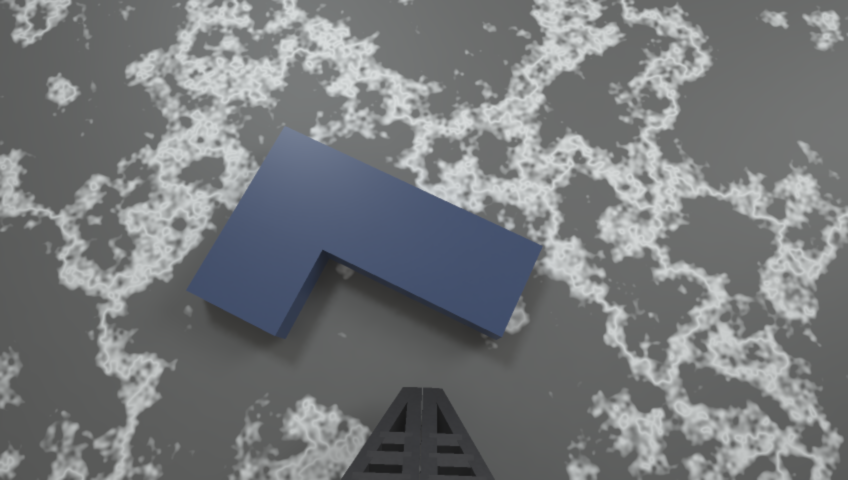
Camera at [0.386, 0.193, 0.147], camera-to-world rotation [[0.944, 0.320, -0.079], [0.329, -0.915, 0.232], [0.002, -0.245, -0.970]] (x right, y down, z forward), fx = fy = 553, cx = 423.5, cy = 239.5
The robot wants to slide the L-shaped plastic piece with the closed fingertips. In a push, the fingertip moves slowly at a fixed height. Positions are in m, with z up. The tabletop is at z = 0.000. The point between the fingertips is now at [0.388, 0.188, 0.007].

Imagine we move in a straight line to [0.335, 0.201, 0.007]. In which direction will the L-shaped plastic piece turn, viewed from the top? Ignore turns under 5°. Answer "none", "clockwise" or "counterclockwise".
clockwise
